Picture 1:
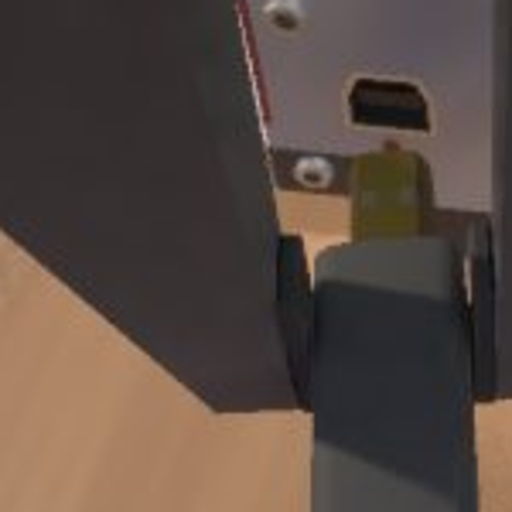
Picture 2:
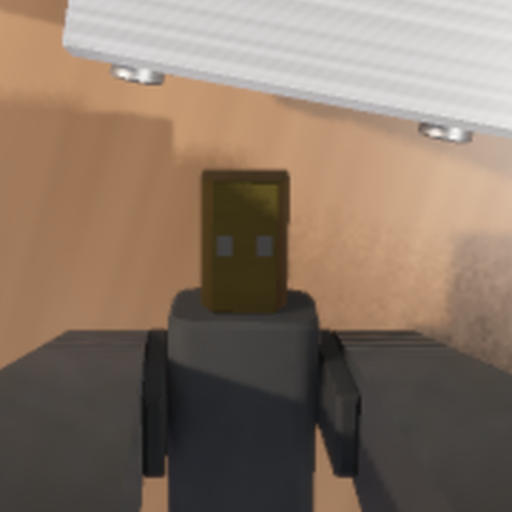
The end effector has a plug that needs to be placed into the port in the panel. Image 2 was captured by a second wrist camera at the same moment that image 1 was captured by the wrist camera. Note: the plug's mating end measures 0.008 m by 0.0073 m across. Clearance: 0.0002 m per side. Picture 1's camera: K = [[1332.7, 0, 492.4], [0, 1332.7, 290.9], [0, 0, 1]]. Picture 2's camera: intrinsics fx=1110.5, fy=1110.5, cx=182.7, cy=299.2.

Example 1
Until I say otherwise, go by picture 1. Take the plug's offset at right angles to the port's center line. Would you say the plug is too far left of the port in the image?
No
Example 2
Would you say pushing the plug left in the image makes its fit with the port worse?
No
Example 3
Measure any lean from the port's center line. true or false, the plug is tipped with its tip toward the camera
false
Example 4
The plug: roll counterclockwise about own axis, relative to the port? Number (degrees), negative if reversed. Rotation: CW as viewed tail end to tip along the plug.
3
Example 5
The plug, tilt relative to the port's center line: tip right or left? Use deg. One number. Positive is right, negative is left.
-10
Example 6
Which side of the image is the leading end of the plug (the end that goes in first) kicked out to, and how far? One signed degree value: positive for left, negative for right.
10°
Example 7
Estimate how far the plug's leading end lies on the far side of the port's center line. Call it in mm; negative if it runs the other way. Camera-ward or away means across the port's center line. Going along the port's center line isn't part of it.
-0.4
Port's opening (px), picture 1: [388, 104]
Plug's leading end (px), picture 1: [391, 172]
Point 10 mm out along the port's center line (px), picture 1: [371, 182]
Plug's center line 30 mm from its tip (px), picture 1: [396, 448]
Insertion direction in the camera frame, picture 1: [0.13, -0.84, 0.53]
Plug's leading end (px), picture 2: [245, 174]
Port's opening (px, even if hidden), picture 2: [245, 75]
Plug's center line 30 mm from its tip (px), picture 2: [240, 484]
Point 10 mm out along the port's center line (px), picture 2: [223, 186]
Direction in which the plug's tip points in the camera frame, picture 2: [0.00, -0.97, -0.26]
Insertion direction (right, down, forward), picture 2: [0.18, -0.95, -0.26]
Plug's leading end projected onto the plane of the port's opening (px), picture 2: [264, 79]
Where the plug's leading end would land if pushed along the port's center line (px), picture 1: [404, 106]
